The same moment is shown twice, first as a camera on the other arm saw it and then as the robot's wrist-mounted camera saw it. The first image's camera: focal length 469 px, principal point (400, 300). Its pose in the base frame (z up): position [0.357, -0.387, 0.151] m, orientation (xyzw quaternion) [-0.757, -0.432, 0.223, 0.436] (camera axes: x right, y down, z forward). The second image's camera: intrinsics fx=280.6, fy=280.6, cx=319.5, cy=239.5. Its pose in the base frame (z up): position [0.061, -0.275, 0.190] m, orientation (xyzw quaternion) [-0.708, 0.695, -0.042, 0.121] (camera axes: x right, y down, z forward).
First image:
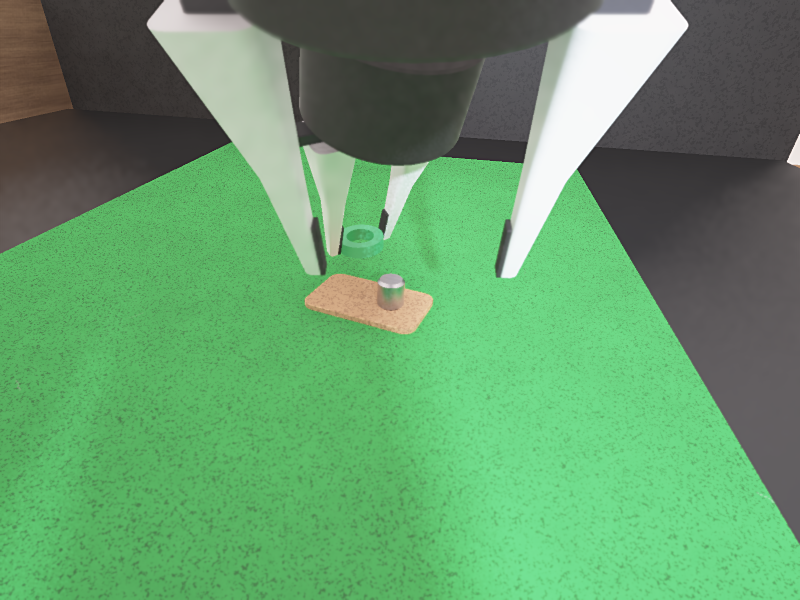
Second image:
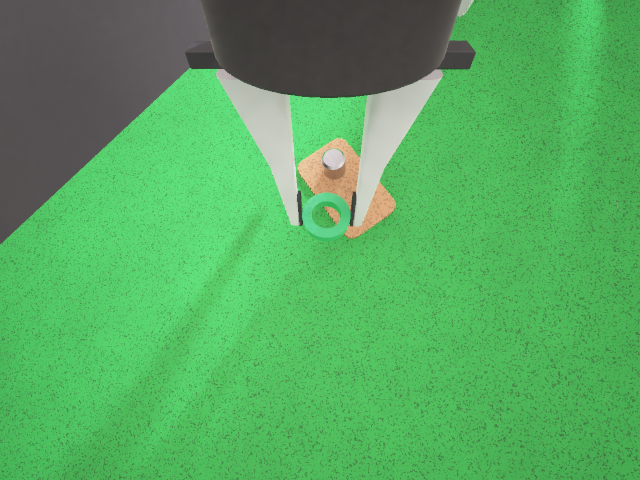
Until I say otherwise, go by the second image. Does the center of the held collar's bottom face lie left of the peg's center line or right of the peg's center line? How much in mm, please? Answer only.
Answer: Left, 11.5 mm

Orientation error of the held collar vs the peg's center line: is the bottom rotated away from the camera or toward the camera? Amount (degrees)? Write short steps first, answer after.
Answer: Bottom at (326, 219)
10 mm back along its center line: (326, 213)
If it were straight, that would be at (324, 214)
The difference has a component of 0.9 px away from the camera
At about 1.61 px/mm, that's 0.9 / 1.61 = 0.6 mm
Its top leans asin(0.6 / 10) = 3° that way, so its bottom points toward the camera
Final answer: Toward, 3 degrees

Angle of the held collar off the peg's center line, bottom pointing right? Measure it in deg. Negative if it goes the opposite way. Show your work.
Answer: Bottom at (326, 219)
10 mm back along its center line: (326, 213)
If it were straight, that would be at (324, 214)
The difference has a component of 1.8 px right
At about 1.7 px/mm, that's 1.8 / 1.7 = 1.1 mm
Its top leans asin(1.1 / 10) = 6° that way, so its bottom points left
Final answer: -6

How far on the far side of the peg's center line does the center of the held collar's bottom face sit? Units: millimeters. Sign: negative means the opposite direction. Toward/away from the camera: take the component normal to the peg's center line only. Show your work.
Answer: The second image: bottom at (326, 219), peg at (333, 157)
The first image: bottom at (360, 246), peg at (391, 279)
Let g be the gap along the axis, d the offset away from the second image's camera, and s the offset to the right in the second image
s ≈ -11.5 mm
In the second image it looks -36.0 mm out along the axis: 0.5 g + 0.87 d + 0.05 s = -36.0
In the first image it looks 20.1 mm out along the axis: 0.88 g - 0.35 d - 0.33 s = 20.1
Solving: g = 1.9 mm, d = -41.8 mm
Final answer: -41.8

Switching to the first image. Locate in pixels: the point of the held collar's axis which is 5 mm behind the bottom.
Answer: (360, 239)

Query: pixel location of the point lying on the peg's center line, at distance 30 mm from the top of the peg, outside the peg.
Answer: (392, 230)

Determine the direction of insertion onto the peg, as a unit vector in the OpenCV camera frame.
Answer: [-0.04, 0.85, 0.52]

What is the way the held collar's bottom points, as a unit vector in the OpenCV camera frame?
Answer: [0.00, 0.79, 0.61]

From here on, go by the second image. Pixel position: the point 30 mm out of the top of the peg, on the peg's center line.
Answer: (329, 130)

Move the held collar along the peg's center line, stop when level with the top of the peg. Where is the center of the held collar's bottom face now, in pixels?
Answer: (326, 220)

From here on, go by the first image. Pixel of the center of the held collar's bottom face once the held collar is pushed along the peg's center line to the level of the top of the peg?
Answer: (360, 249)
